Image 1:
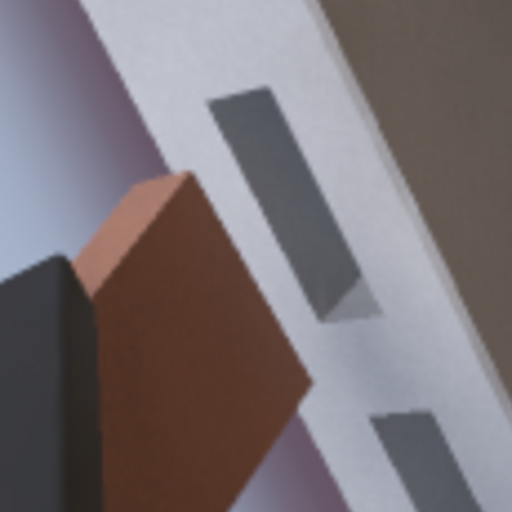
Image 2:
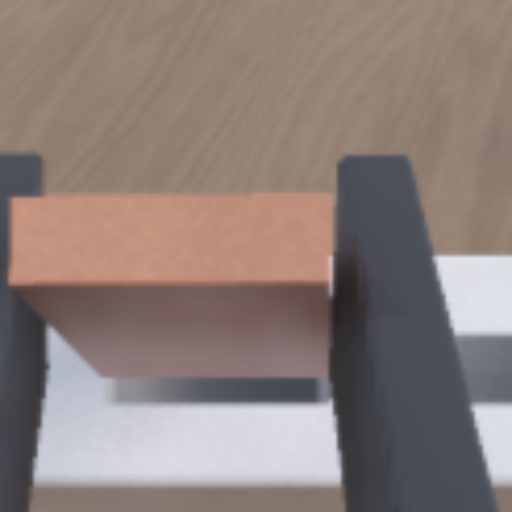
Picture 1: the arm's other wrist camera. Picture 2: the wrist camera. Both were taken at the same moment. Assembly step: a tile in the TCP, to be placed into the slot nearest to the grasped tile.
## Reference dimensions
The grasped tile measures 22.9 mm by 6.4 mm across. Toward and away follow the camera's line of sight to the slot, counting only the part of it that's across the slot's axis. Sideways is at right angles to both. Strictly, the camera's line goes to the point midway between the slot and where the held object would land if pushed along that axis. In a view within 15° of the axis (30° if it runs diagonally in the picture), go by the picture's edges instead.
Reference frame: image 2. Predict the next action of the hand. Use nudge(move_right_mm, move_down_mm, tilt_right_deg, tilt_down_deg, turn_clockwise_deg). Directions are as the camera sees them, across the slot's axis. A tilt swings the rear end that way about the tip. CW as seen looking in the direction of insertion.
nudge(0.0, 0.0, 3, -4, -1)

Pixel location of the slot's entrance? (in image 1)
(295, 209)

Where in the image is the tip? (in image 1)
(226, 283)

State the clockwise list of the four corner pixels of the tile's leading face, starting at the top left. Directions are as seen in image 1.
(135, 182), (193, 168), (315, 382), (258, 390)

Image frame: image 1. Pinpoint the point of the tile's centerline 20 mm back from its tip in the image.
(119, 430)

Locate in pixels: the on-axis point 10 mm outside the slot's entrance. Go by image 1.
(237, 271)

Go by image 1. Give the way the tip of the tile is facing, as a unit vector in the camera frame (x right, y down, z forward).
[0.50, -0.66, 0.56]

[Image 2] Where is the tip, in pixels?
(216, 346)

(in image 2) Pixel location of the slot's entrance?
(216, 369)

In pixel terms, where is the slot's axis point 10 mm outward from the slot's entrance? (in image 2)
(216, 349)

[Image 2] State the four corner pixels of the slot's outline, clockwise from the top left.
(103, 334), (329, 333), (331, 404), (103, 404)

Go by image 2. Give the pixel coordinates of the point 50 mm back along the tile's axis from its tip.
(177, 258)

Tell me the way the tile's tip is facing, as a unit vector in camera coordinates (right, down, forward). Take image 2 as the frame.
[0.10, 0.17, 0.98]

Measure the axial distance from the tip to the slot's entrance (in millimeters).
11.9 mm

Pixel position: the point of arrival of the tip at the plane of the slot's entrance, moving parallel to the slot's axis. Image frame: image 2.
(216, 369)

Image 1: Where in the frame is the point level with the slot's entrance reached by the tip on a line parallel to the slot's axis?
(295, 209)
